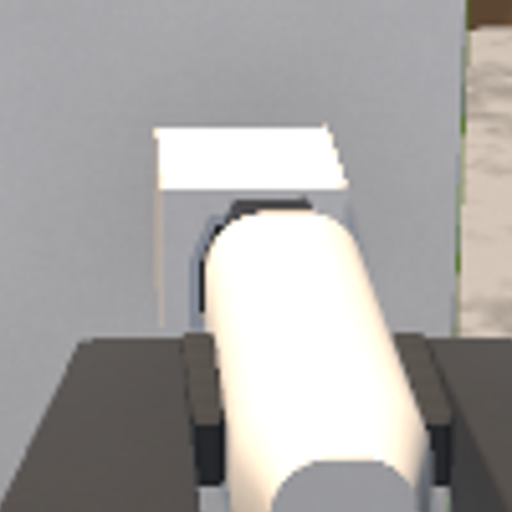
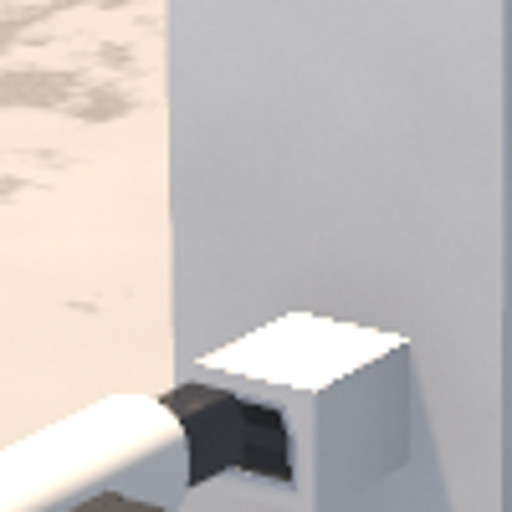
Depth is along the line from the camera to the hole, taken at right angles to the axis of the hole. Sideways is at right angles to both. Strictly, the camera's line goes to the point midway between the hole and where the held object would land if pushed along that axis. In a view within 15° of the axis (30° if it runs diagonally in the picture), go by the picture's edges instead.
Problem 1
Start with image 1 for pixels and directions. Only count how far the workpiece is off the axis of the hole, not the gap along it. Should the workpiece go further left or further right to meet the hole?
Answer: left

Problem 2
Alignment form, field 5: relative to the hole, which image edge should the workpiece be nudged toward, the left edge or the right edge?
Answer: Left edge

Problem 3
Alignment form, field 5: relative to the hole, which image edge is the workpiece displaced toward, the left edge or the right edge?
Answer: Right edge

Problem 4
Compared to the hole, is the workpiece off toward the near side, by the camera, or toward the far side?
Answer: Toward the near side, 5.1 mm.

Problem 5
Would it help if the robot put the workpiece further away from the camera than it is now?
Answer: Yes

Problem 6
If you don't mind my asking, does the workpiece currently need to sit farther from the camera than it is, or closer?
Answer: farther
